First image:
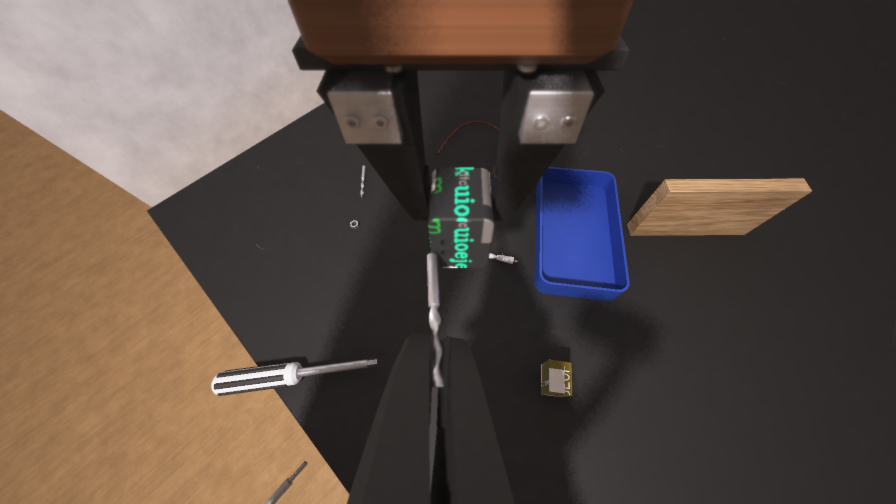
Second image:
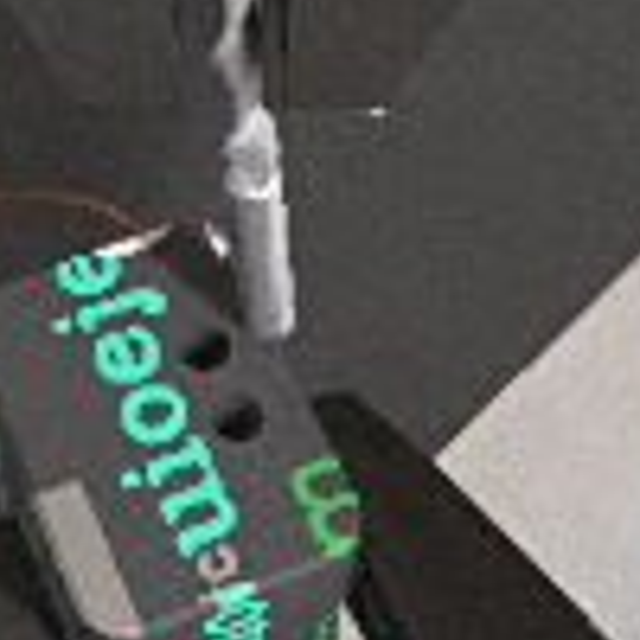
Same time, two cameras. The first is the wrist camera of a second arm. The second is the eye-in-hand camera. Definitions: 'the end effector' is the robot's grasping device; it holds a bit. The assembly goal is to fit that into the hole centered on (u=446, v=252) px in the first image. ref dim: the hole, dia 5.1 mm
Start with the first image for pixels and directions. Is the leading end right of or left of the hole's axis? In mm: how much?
6 mm left
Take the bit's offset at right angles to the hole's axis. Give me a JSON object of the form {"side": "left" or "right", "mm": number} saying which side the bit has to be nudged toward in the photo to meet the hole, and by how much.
{"side": "right", "mm": 6}
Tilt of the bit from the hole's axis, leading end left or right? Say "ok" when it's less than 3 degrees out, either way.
left
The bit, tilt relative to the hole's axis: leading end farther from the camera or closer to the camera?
closer
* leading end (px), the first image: (432, 254)
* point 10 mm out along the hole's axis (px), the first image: (445, 271)
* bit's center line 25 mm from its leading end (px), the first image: (434, 306)
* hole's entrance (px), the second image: (203, 347)
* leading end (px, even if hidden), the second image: (268, 320)
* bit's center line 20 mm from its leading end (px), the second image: (254, 204)
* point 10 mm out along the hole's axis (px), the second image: (204, 293)
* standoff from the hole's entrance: 1 mm
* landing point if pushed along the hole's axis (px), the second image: (267, 327)
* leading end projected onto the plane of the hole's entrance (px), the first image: (432, 252)
